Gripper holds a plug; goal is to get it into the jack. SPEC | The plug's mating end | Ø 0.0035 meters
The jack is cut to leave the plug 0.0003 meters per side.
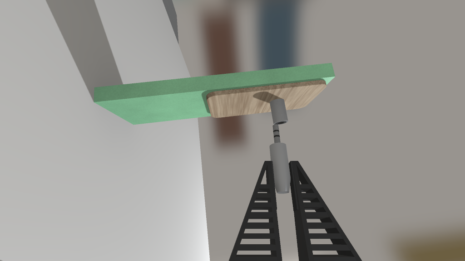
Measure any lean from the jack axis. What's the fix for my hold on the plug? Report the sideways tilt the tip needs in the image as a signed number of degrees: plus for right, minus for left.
-3°

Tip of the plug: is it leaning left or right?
Right.

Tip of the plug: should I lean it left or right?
Left.

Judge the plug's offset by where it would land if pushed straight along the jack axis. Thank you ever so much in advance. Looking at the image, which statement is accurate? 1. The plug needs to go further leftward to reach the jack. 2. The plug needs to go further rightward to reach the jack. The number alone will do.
2

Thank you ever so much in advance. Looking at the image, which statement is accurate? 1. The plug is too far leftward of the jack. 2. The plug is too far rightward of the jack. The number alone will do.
1

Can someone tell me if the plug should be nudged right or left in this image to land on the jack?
It should be nudged right.

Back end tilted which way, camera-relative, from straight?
Toward the camera.

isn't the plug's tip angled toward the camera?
no

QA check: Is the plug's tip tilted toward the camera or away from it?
The tip is tilted 16° away from the camera.

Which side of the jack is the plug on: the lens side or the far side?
the lens side

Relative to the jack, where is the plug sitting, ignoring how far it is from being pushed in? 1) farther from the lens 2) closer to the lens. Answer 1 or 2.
2

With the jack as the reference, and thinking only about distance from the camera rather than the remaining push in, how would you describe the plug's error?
Closer to the camera than the target
